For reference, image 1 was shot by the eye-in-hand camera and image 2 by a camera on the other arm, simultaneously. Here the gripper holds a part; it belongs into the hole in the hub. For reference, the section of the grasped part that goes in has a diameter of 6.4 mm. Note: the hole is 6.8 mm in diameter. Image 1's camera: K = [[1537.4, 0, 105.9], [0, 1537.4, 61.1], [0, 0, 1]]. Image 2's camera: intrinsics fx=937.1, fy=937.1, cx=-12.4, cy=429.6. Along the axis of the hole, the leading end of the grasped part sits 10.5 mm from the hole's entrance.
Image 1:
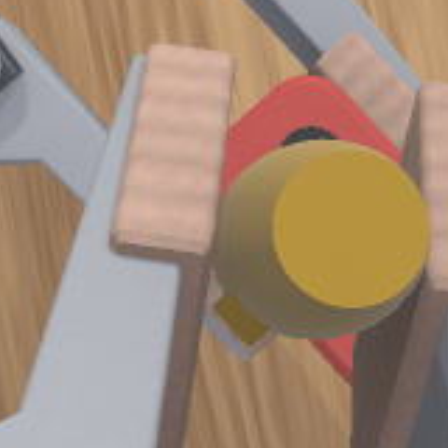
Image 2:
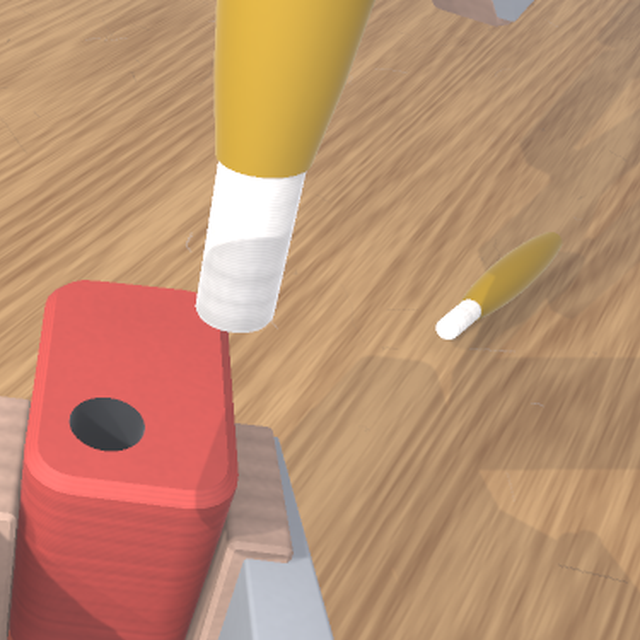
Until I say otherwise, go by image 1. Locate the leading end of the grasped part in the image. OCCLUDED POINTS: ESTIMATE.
(267, 255)

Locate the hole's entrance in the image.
(311, 161)

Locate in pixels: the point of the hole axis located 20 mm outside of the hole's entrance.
(309, 138)

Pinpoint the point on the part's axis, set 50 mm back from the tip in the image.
(314, 240)

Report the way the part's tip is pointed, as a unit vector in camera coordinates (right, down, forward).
[0.05, 0.14, 0.99]

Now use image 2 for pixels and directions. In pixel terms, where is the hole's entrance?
(107, 423)

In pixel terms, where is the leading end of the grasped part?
(233, 311)

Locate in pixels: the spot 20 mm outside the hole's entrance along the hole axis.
(139, 235)

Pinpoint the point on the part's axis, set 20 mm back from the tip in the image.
(279, 74)

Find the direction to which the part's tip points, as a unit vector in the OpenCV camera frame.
[0.01, 0.75, 0.66]

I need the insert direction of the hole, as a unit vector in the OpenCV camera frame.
[-0.03, 0.69, 0.72]

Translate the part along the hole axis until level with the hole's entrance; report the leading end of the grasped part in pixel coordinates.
(208, 401)

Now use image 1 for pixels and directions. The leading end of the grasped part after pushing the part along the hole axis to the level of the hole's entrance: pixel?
(271, 259)

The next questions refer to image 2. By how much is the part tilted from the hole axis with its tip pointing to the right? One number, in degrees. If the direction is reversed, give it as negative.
3.7

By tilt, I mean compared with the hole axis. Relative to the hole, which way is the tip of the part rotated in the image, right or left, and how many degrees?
Right, 3.7 degrees

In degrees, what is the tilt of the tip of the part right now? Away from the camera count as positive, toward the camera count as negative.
-3.7°

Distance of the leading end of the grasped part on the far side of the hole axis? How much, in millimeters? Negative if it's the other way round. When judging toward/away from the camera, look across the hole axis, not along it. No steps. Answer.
5.7

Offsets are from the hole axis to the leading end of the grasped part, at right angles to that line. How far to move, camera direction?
5.7 mm toward the camera.

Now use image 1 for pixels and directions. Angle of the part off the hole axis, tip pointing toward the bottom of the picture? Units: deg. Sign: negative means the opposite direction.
-1.1

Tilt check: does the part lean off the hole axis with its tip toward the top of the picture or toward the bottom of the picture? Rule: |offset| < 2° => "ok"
ok
